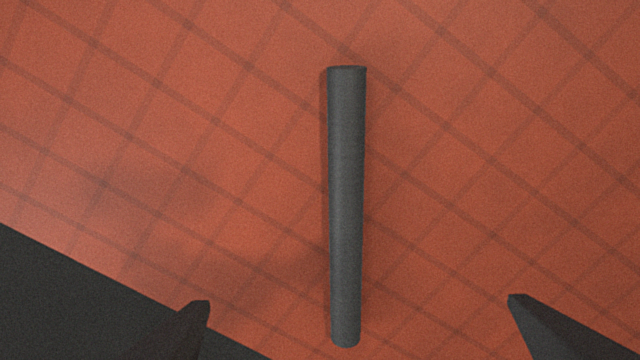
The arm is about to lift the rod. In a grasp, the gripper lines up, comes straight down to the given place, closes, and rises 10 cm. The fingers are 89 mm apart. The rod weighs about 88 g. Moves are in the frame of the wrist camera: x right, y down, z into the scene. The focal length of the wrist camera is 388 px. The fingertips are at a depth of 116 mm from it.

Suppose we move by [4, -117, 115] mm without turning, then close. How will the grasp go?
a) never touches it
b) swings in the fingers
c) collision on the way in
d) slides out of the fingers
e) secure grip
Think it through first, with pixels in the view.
Open fingertips: [271, 46] and [420, 43]
Their height above the table: 9 mm
Way in: clear.
Between the pads: nothing. They close 10 mm to the side of it.
Answer: a
